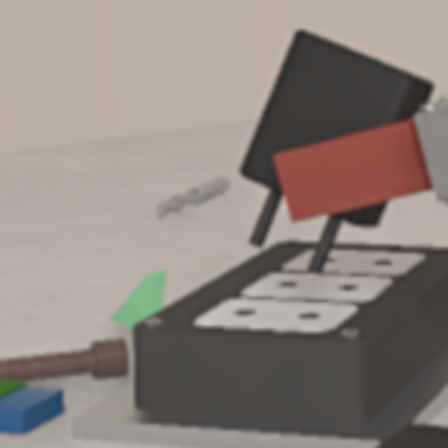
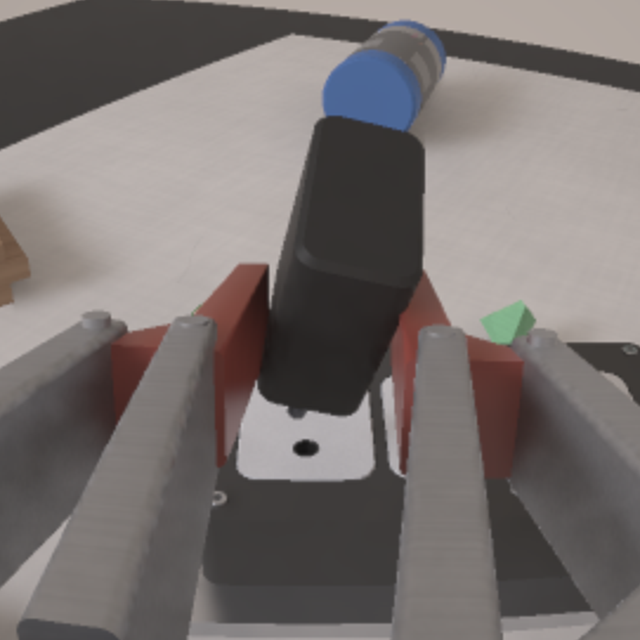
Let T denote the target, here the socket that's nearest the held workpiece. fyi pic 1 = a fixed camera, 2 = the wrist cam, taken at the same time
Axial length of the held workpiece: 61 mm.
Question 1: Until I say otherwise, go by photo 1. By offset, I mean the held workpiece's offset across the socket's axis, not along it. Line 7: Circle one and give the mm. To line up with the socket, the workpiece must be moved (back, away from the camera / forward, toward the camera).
Back, away from the camera, 2 mm
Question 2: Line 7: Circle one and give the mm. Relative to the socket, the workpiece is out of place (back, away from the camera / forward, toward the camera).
Forward, toward the camera, 2 mm
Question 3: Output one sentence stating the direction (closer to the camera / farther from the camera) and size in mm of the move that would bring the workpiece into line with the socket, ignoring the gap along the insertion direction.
Move it 2 mm farther from the camera.
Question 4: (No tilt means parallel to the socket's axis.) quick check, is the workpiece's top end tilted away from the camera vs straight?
yes
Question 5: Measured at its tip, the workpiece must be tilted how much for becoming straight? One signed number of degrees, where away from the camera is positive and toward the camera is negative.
+4.0°
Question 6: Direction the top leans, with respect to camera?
Away from the camera.
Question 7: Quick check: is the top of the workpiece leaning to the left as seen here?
No.
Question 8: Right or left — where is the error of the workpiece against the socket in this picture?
Right
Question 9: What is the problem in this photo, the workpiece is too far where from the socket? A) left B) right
B
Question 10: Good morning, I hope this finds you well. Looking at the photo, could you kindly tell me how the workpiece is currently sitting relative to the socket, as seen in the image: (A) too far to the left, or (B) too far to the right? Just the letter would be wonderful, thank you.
B
